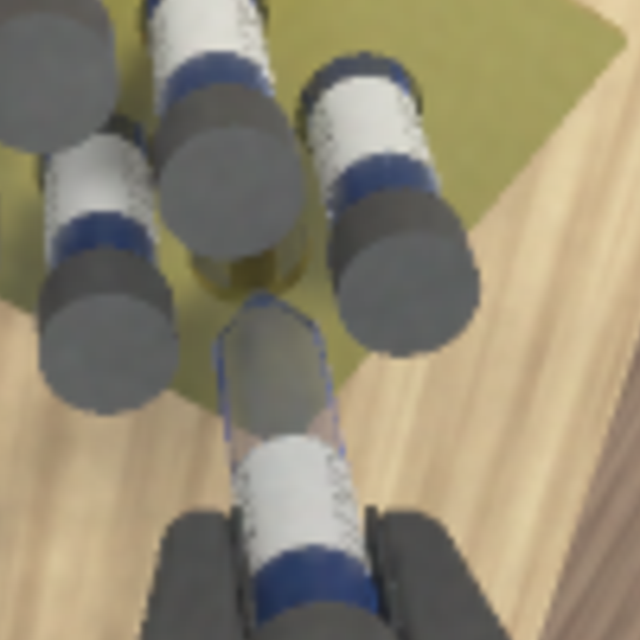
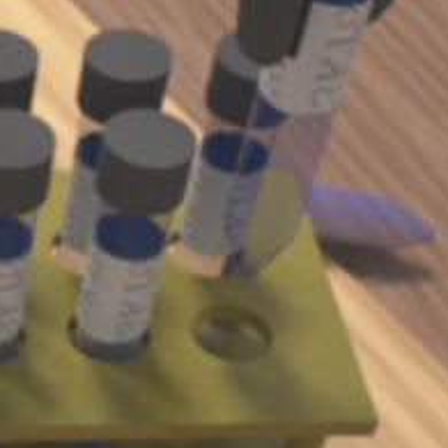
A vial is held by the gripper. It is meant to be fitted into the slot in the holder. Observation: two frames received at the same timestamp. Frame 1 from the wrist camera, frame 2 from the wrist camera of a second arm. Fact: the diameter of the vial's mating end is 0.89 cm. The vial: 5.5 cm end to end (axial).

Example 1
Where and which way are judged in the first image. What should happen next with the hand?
It's lined up and straight, so slide it straight in.
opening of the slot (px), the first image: (249, 252)
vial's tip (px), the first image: (260, 302)
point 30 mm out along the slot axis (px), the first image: (281, 442)
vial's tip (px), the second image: (245, 273)
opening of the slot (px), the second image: (231, 332)
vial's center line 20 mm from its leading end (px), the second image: (284, 143)
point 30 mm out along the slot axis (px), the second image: (288, 144)
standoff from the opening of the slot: 0.0097 m
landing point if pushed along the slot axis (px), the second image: (228, 329)
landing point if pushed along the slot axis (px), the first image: (251, 246)
